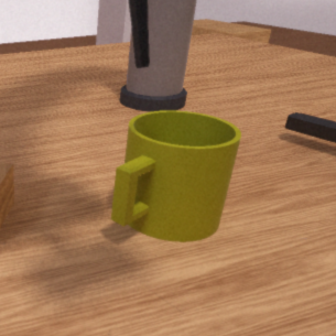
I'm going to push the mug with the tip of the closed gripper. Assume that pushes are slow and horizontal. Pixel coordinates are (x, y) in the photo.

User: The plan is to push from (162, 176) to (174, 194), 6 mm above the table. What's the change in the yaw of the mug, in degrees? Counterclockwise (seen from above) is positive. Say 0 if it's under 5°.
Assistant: -7
